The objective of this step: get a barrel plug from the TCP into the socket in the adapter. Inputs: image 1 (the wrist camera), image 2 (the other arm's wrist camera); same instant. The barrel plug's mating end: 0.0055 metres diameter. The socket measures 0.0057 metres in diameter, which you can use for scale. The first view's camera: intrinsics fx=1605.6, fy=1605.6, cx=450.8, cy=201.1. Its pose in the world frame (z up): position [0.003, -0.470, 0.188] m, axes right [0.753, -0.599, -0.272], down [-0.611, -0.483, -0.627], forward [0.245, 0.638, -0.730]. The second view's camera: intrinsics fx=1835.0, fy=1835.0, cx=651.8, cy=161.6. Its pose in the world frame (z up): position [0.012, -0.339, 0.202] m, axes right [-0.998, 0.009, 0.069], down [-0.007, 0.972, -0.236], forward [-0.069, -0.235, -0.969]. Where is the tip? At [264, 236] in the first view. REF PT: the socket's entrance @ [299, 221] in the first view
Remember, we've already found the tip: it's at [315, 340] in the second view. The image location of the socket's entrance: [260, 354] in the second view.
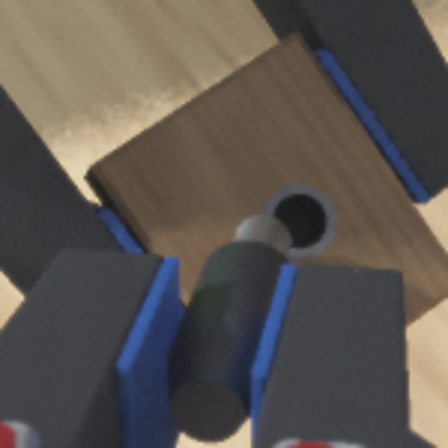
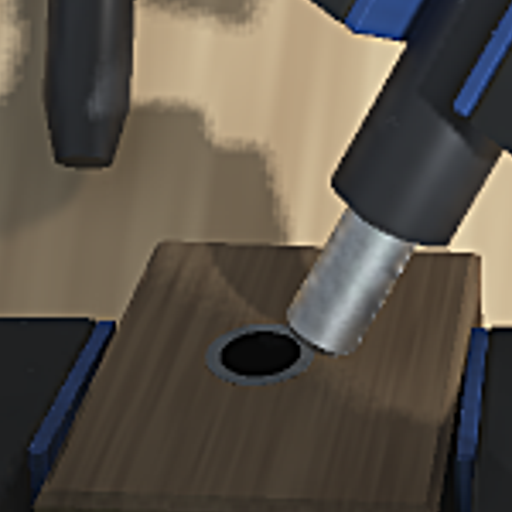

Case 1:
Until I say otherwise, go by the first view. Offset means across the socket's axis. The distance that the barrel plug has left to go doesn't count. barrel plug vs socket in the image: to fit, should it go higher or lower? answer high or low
high
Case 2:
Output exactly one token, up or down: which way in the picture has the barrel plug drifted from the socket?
down
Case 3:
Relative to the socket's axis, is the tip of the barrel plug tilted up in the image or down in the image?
Up
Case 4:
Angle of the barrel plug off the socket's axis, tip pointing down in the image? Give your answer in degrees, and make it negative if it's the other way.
-27
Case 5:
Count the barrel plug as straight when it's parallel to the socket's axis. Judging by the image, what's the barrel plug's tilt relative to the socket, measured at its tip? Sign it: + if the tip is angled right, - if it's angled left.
15°
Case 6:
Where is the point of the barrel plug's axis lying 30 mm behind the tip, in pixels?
[216, 384]
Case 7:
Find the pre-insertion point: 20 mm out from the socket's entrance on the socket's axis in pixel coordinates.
[336, 209]
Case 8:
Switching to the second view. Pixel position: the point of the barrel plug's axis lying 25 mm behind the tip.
[490, 37]
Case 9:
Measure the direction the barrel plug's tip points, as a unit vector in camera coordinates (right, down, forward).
[-0.51, 0.84, 0.21]
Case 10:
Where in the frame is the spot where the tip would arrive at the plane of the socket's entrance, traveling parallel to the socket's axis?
[317, 363]
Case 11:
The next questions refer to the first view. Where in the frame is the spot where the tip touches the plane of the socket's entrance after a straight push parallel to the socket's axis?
[261, 237]
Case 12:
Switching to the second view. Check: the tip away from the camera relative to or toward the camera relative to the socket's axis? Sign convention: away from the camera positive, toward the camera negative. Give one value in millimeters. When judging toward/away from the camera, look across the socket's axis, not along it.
-2
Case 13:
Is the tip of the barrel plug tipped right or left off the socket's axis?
Left
